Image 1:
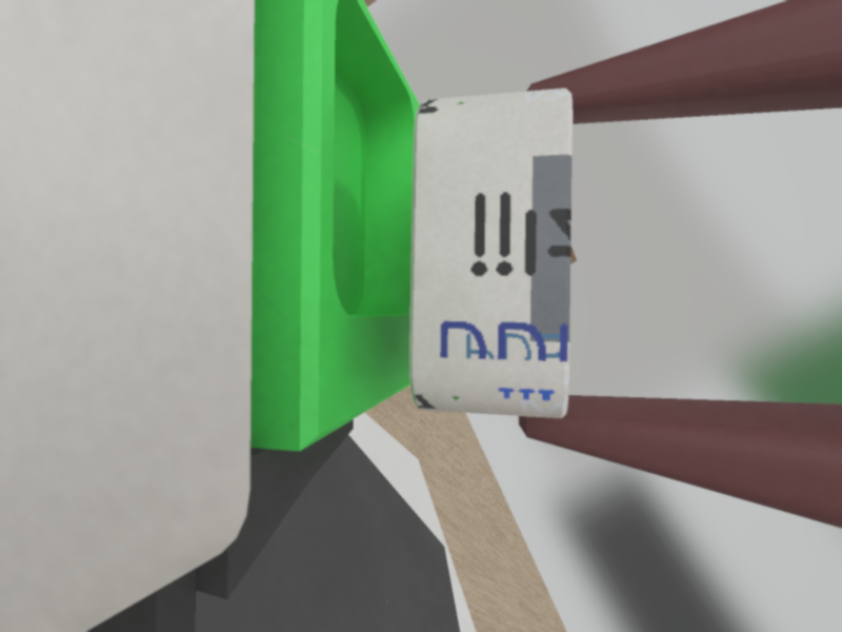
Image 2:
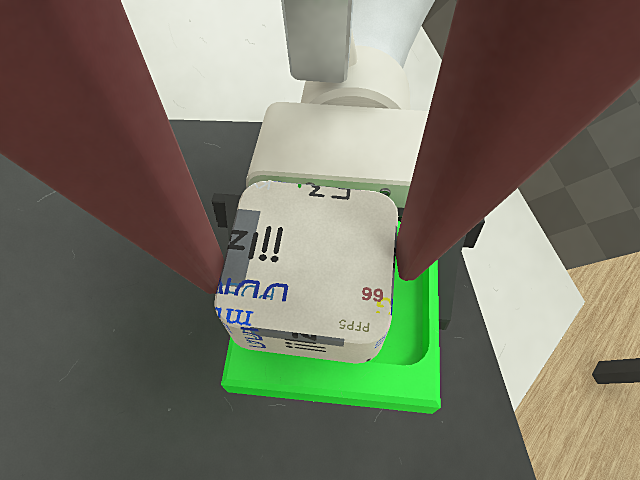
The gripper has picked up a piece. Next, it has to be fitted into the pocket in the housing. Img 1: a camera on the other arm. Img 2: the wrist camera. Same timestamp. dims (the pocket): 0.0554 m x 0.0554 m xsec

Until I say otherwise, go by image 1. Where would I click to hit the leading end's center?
(440, 268)
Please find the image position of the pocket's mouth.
(384, 184)
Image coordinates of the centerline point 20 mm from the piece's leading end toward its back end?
(536, 267)
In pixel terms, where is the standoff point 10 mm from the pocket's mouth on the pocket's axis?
(431, 182)
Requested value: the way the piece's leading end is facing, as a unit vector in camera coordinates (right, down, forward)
[-0.98, -0.01, 0.22]
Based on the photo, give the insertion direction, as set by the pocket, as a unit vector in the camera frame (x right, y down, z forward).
[-0.98, -0.01, 0.22]
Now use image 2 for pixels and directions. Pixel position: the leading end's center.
(312, 284)
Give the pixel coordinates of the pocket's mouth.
(357, 290)
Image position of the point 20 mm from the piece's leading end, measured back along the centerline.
(310, 260)
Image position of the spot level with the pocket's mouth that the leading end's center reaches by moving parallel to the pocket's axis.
(313, 295)
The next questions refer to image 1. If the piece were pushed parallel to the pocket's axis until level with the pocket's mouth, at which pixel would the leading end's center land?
(388, 268)
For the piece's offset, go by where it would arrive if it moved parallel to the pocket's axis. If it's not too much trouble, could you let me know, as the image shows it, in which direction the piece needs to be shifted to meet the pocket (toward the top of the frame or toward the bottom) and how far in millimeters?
Toward the top of the frame, 17.8 mm
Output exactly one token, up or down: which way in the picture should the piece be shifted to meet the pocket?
up
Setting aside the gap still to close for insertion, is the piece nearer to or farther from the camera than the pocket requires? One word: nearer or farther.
farther
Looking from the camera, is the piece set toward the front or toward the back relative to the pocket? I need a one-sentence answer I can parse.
It is set toward the back.
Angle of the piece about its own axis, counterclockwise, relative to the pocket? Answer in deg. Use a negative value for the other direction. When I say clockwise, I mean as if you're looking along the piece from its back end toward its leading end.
-1.8
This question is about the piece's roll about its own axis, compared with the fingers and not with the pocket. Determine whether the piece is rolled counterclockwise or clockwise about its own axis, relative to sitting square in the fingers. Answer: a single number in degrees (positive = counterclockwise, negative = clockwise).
-11.5
